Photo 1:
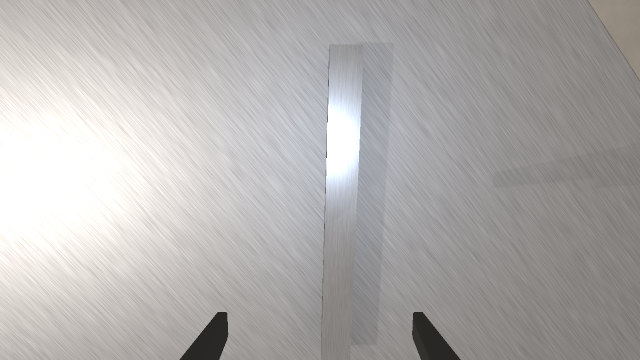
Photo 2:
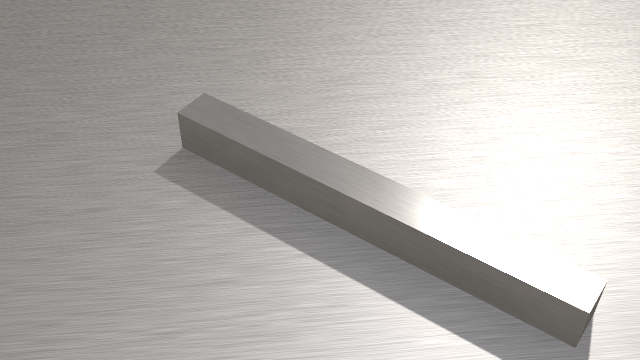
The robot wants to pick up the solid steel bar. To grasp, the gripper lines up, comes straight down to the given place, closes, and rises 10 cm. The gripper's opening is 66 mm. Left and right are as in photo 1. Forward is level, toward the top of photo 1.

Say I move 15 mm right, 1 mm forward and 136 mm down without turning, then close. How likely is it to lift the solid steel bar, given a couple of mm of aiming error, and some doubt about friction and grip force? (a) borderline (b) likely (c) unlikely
a

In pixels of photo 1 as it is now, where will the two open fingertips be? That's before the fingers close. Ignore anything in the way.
(295, 218) and (385, 218)

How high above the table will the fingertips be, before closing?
26 mm

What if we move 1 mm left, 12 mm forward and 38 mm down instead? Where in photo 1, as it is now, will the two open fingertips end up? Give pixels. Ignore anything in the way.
(245, 253) and (390, 253)

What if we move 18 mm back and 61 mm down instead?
(257, 290) and (381, 290)

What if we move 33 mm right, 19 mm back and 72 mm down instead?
(319, 283) and (437, 284)

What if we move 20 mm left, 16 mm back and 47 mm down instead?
(212, 300) and (347, 301)
